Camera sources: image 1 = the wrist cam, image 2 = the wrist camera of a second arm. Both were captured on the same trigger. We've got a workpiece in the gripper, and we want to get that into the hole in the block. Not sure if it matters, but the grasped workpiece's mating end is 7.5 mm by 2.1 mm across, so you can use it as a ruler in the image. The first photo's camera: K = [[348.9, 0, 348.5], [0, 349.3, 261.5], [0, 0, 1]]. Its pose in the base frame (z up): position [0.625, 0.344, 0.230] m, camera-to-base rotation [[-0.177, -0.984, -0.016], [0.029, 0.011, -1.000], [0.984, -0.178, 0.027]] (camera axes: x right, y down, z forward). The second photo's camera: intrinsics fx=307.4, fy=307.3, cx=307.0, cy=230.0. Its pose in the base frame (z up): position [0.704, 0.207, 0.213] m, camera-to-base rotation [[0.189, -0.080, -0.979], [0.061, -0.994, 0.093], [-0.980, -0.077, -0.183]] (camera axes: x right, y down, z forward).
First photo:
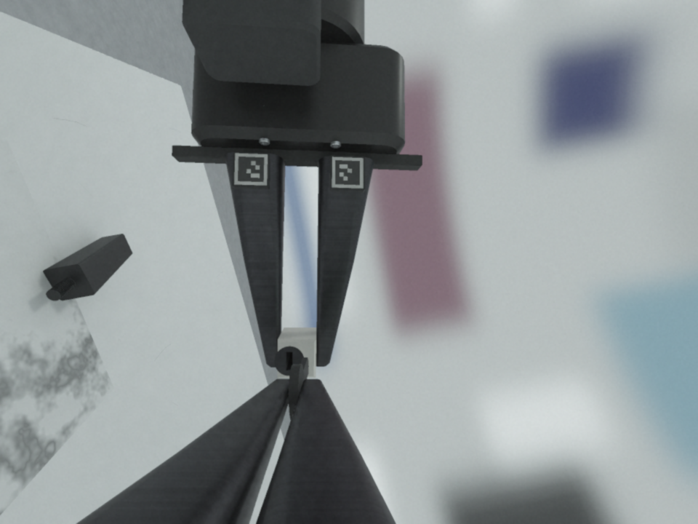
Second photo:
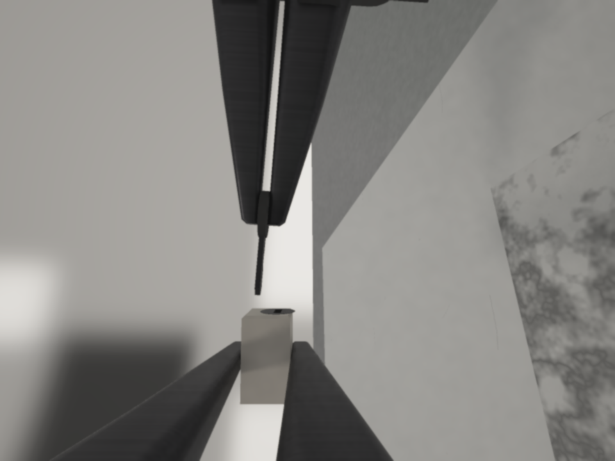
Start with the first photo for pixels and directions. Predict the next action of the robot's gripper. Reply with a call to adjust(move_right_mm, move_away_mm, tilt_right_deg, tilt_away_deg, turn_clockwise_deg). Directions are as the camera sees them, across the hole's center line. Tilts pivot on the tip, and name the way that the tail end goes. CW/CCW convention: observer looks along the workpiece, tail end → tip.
adjust(-7.6, 1.8, 4, -2, 3)
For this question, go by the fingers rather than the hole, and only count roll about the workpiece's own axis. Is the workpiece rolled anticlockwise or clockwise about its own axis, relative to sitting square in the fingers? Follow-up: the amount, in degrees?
3° anticlockwise
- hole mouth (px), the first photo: x=289, y=361
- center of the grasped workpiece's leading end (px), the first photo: x=306, y=363
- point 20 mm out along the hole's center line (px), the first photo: x=285, y=375
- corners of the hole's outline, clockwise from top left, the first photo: x=286, y=351, x=292, y=351, x=292, y=370, x=286, y=370
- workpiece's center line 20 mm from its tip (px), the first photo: x=301, y=380
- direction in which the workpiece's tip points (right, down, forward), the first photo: [-0.02, -0.02, 1.00]
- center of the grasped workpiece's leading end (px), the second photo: x=257, y=295
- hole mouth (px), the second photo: x=277, y=311
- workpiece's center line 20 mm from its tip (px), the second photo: x=262, y=243
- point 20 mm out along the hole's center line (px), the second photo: x=278, y=259
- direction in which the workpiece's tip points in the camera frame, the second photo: [-0.07, 0.99, -0.10]
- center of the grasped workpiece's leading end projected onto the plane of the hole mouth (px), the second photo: x=257, y=311
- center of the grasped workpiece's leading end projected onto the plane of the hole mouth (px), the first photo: x=306, y=359
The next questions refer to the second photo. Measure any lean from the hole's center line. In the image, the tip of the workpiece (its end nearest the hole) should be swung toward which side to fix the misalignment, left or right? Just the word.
right
